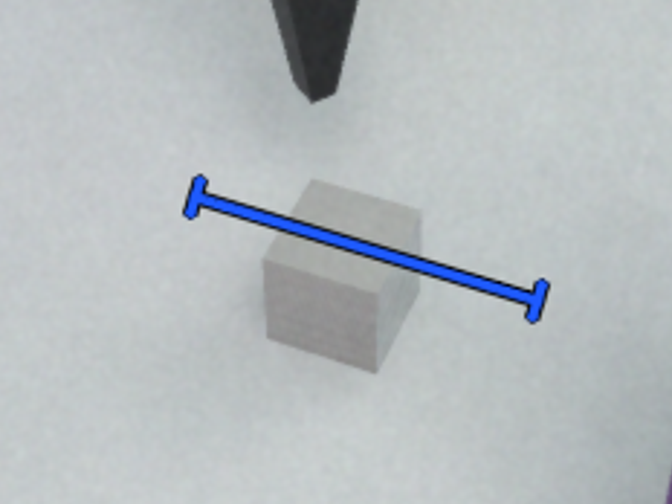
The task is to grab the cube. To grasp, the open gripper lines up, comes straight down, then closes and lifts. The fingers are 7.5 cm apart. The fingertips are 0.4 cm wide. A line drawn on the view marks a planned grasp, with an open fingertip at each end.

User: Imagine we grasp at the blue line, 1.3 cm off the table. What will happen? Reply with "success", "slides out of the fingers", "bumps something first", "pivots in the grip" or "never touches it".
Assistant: success
